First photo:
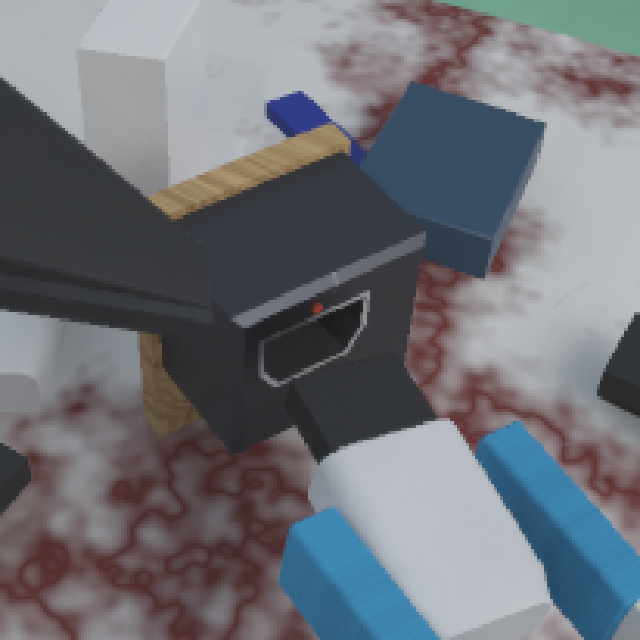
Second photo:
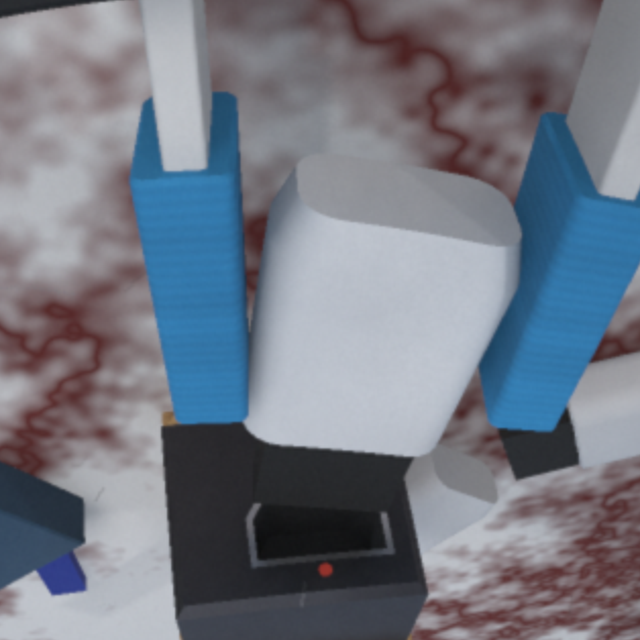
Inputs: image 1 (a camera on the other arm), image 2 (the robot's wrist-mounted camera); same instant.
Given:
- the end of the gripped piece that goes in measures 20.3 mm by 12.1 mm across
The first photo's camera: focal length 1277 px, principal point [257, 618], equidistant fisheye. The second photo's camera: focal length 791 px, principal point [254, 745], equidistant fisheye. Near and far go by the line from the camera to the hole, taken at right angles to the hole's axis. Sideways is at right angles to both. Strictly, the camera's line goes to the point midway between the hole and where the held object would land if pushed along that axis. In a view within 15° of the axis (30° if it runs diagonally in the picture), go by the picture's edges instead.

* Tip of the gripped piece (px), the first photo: [337, 386]
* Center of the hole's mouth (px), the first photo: [313, 343]
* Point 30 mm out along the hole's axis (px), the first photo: [417, 461]
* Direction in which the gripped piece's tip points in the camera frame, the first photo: [-0.42, -0.82, 0.39]
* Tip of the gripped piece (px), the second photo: [318, 476]
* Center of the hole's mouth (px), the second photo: [317, 520]
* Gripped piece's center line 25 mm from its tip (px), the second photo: [354, 366]
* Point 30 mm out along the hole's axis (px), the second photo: [328, 409]
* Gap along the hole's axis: 7.9 mm
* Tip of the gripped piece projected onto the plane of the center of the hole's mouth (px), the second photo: [316, 501]
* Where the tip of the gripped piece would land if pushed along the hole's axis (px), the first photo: [311, 356]
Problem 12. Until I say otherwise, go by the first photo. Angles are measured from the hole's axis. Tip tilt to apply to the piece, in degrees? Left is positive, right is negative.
+9°
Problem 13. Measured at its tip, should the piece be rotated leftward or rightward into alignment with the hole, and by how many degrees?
Leftward, 9°
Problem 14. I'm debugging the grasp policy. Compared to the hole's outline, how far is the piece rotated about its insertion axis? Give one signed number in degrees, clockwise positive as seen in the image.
6°
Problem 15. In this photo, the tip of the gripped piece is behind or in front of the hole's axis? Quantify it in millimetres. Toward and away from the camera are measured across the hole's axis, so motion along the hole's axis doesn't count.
Behind, 2.9 mm
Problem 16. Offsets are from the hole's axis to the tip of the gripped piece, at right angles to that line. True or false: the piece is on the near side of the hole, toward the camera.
False
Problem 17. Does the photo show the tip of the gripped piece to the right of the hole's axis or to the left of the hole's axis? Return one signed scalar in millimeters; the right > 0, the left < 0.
-1.9
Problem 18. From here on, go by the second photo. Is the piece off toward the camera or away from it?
away
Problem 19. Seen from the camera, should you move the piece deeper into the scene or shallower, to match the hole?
Shallower
